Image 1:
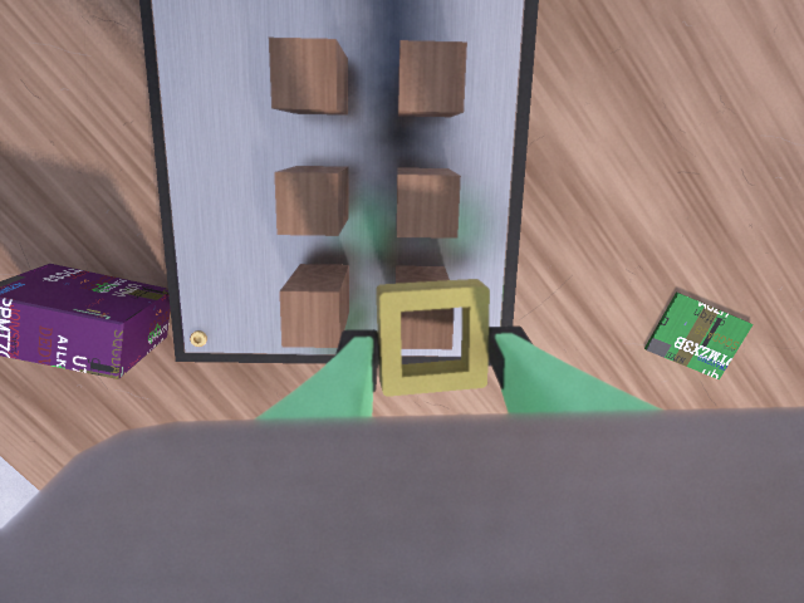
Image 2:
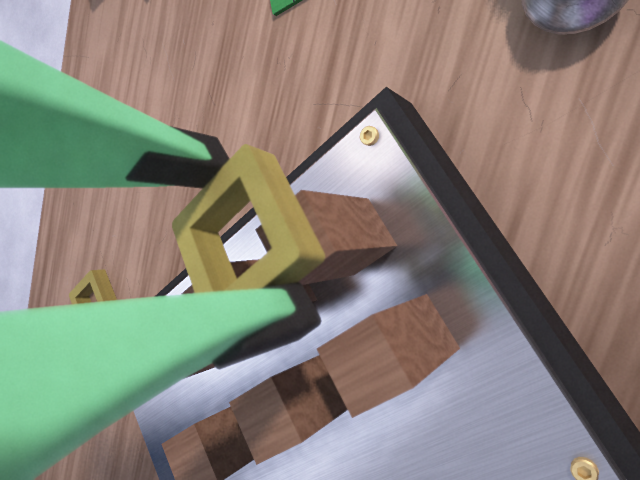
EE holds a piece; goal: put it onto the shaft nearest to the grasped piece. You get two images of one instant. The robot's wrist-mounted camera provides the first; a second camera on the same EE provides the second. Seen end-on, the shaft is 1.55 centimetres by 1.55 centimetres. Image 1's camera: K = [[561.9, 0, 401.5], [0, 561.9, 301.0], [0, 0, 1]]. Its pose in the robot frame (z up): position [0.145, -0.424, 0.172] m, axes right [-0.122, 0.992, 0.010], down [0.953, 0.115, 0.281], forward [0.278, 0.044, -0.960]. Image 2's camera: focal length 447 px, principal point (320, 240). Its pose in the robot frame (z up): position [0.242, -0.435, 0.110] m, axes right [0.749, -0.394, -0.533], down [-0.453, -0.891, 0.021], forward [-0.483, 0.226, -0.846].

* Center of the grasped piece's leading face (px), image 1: (429, 331)
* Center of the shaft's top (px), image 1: (424, 321)
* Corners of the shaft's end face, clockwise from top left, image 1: (395, 293), (455, 294), (452, 349), (394, 348)
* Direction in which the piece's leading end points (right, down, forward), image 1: [-0.16, -0.29, 0.94]
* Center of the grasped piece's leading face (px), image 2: (255, 241)
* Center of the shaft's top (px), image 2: (293, 239)
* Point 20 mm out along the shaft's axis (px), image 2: (228, 241)
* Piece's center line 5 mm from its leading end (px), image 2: (237, 238)
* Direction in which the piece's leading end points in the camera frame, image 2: [0.59, 0.11, 0.80]
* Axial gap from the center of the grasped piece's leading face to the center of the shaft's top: 11 mm
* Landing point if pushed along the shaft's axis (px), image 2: (288, 240)
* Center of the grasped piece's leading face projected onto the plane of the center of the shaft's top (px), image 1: (426, 317)
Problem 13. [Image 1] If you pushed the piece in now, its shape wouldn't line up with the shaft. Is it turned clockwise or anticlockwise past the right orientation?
It's turned anticlockwise past it.
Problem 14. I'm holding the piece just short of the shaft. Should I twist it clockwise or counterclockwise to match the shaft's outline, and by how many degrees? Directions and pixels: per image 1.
Clockwise, 2 degrees.
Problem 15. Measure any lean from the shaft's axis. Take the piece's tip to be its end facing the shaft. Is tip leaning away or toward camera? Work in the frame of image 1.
toward
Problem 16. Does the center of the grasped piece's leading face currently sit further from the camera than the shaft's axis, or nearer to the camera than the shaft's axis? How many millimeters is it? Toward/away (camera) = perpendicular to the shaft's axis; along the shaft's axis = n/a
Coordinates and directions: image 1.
Nearer, 1 mm
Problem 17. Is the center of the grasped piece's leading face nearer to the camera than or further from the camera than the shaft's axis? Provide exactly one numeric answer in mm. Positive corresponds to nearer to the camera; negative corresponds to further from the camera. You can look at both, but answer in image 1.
1
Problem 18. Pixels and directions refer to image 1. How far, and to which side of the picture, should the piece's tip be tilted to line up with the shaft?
8° to the right
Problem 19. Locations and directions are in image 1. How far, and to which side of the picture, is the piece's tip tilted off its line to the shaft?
8° to the left
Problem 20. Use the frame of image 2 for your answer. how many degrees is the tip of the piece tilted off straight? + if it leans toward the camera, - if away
+4°
